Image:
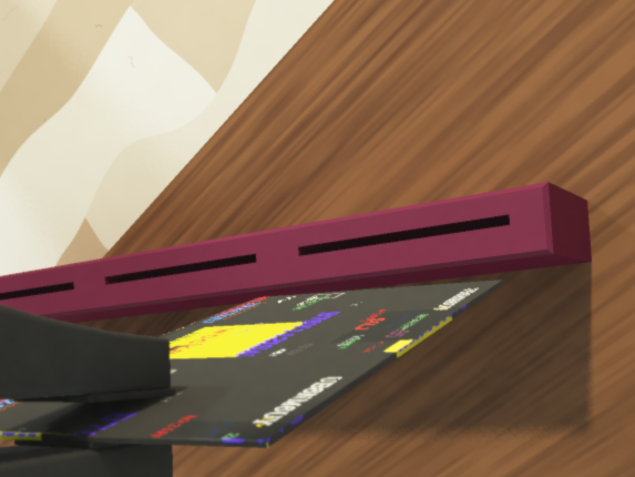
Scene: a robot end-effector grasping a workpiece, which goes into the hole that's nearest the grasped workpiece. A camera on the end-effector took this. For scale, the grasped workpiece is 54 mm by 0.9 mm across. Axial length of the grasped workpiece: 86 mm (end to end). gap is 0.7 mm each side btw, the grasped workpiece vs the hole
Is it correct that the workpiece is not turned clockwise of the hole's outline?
No
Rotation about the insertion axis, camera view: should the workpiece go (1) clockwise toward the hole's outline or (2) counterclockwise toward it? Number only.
2
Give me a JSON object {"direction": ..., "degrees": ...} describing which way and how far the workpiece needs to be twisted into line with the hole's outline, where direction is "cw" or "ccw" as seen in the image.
{"direction": "ccw", "degrees": 2.4}
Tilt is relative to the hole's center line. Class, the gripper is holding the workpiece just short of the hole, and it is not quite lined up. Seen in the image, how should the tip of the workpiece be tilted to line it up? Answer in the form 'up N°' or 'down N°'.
down 12.0°
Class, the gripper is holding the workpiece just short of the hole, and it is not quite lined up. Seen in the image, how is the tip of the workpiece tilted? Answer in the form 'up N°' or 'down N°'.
up 12.0°
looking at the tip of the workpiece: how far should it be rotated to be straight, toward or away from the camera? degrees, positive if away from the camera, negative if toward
-4.3°
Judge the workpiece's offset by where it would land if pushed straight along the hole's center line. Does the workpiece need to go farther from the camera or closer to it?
Farther from the camera, by 11.0 mm.
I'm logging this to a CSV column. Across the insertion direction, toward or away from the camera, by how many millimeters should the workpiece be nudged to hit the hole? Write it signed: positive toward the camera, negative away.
-11.0
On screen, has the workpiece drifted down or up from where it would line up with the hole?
Down
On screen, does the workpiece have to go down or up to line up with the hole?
Up
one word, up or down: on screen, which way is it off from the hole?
down
